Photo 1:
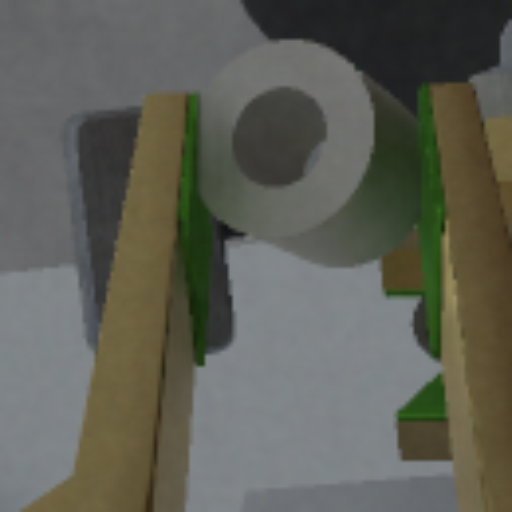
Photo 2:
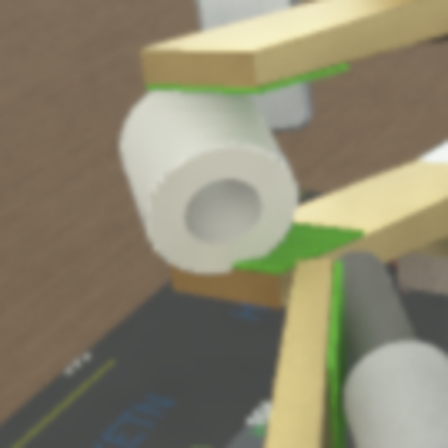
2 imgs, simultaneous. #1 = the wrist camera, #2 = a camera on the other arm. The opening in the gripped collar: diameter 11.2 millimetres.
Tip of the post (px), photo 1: (447, 324)
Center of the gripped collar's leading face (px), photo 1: (346, 176)
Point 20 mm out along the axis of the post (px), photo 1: (426, 322)
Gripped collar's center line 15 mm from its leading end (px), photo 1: (295, 146)
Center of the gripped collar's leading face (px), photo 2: (223, 212)
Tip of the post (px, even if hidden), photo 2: (354, 273)
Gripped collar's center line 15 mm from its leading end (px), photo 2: (199, 155)
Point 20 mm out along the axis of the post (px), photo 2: (331, 215)
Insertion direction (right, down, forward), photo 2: [0.20, 0.42, -0.89]
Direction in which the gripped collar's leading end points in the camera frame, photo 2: [0.34, 0.56, -0.75]
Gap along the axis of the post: 3.1 mm
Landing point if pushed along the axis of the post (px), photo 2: (225, 221)
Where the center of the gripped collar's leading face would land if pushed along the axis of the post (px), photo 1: (350, 179)
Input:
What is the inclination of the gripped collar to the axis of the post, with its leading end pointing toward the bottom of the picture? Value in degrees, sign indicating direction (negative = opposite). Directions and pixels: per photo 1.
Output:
+7
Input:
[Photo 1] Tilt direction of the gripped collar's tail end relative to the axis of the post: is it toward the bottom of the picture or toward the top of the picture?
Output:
Up
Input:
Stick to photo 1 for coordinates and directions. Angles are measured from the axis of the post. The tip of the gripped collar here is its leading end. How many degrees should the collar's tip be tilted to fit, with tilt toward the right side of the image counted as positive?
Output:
-11°
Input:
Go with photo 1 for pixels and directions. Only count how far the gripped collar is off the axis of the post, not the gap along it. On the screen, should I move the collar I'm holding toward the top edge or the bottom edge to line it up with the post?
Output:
bottom
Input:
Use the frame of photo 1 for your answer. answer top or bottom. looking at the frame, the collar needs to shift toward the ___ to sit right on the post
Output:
bottom
